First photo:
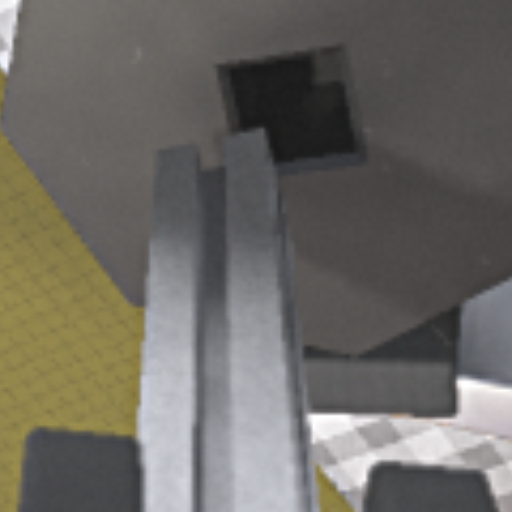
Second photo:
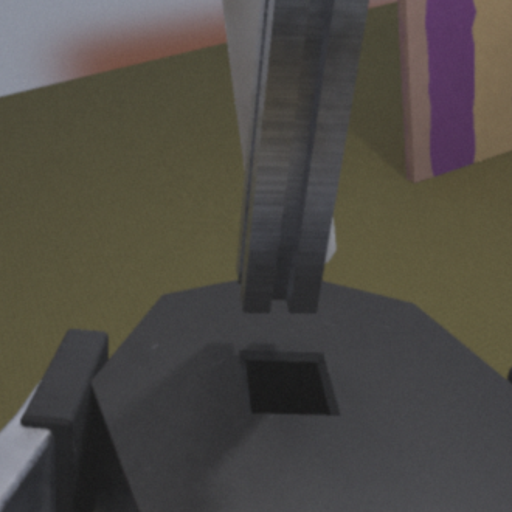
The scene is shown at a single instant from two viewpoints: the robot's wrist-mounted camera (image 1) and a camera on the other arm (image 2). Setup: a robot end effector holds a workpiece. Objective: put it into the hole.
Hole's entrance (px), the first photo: [292, 114]
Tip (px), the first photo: [223, 188]
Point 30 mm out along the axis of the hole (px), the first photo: [282, 261]
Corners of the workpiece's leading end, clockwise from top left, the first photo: [156, 150], [264, 127], [289, 226], [182, 247]
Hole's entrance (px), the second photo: [286, 380]
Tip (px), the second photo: [274, 289]
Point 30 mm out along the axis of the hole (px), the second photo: [311, 182]
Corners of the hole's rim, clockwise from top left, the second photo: [245, 354], [317, 356], [332, 410], [251, 407]
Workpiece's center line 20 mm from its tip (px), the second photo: [290, 163]
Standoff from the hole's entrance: 10 mm
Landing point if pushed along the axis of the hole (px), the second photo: [267, 349]
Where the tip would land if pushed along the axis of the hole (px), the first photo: [229, 142]

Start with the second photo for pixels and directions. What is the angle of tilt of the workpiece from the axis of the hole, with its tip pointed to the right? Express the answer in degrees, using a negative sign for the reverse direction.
-1

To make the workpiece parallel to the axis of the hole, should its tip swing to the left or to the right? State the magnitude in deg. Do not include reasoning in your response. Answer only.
1° right

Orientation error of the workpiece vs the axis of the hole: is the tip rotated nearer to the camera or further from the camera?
Further

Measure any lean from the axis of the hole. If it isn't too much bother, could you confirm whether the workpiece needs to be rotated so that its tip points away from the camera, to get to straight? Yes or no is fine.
No

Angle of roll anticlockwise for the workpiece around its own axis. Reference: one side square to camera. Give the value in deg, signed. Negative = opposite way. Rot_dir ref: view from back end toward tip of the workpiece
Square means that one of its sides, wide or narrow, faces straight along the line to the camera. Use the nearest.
13

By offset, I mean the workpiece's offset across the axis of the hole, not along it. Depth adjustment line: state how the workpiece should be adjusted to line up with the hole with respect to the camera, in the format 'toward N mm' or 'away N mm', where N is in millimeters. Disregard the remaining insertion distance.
toward 6 mm

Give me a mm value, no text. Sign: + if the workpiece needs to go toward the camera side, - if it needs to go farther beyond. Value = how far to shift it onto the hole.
6

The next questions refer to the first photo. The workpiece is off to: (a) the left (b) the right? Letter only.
a

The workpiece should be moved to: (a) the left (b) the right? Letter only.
b
